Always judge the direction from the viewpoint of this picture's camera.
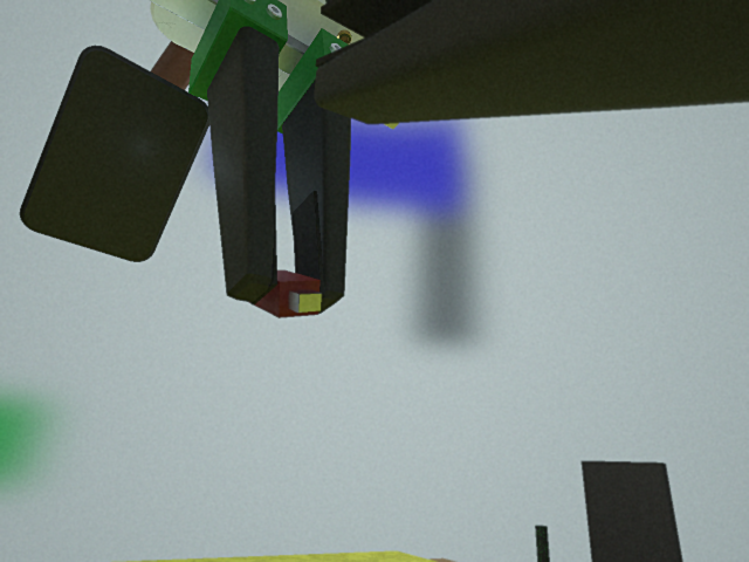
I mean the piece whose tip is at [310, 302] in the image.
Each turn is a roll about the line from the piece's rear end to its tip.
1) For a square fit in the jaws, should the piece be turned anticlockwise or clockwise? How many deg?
13° clockwise
